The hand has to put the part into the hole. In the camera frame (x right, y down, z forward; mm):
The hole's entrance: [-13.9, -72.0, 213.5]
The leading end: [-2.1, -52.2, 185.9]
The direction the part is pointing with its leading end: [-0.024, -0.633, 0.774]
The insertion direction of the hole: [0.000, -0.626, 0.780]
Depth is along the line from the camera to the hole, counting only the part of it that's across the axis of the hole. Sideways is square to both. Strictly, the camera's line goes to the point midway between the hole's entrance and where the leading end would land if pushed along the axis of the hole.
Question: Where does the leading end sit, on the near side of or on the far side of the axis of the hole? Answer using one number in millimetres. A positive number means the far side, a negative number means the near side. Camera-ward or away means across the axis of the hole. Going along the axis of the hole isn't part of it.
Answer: -3.1
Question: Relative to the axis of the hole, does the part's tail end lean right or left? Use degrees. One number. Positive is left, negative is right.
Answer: -1.4
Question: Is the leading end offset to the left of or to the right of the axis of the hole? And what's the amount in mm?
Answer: right, 11.6 mm
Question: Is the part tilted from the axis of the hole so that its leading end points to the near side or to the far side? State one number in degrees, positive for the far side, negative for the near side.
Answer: -0.4
